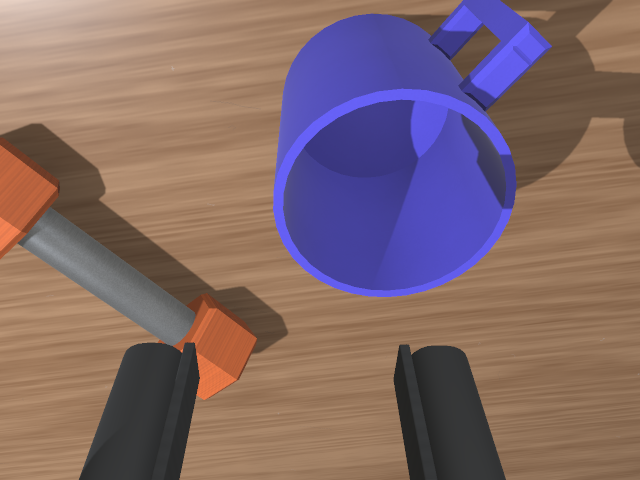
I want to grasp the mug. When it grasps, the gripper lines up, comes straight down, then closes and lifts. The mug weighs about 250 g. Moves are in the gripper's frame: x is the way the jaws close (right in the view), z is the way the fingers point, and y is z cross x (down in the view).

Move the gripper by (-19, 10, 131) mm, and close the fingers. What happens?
It's held firmly, and lifts cleanly.

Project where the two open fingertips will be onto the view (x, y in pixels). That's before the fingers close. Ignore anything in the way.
(206, 134) and (306, 136)

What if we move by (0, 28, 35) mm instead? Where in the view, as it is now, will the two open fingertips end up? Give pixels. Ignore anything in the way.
(226, 334) and (368, 336)

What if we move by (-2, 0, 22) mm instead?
(204, 289) and (375, 291)

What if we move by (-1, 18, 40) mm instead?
(222, 295) and (365, 297)

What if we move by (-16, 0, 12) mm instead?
(135, 316) and (319, 318)

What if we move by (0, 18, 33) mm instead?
(223, 311) and (371, 313)

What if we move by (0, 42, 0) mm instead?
(213, 474) and (376, 474)

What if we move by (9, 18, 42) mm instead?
(260, 292) and (400, 294)
